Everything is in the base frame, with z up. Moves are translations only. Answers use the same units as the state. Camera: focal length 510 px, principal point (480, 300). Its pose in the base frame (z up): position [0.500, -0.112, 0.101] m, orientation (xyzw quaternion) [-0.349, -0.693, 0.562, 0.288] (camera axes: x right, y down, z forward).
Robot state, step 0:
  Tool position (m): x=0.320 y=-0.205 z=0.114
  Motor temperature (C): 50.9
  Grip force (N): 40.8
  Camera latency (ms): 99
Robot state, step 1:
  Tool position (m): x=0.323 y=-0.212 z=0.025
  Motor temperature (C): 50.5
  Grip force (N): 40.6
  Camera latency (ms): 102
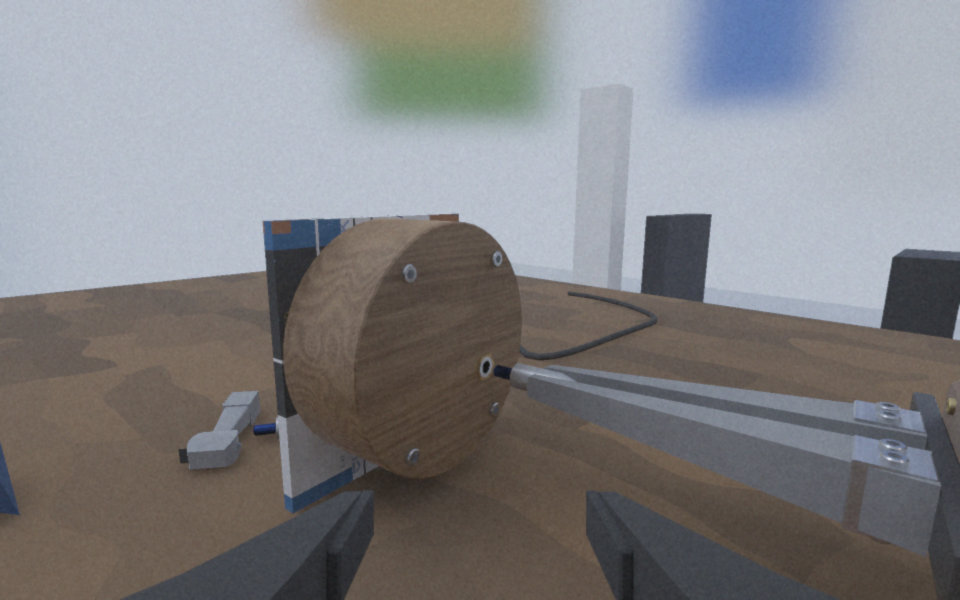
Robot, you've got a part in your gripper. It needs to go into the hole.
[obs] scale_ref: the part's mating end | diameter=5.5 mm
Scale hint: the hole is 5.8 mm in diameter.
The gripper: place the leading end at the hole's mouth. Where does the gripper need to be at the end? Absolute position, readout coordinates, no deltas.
x=0.326 y=-0.215 z=0.027
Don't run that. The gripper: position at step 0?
x=0.320 y=-0.205 z=0.114
